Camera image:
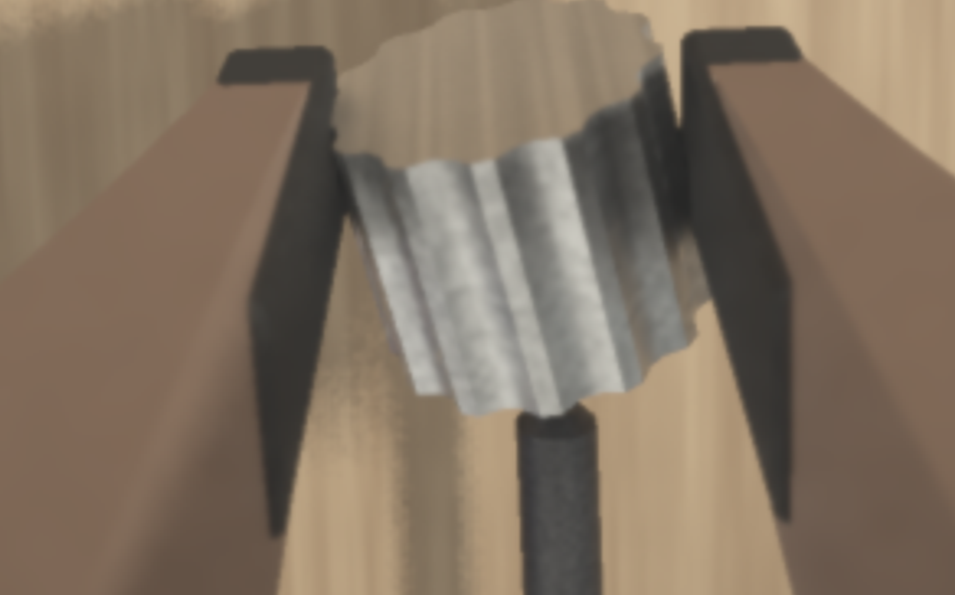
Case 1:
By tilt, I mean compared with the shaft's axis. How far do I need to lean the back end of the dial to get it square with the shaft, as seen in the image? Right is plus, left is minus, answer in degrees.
11°
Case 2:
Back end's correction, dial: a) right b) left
a
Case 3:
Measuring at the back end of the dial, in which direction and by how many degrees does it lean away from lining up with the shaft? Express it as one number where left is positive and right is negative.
+11°
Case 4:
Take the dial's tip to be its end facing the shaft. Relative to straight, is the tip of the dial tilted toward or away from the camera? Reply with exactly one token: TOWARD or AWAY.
AWAY
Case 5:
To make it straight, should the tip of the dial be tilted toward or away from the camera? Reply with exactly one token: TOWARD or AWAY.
TOWARD
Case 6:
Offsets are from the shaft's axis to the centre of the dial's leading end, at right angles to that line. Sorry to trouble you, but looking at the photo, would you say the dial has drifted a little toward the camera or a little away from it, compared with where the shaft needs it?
toward
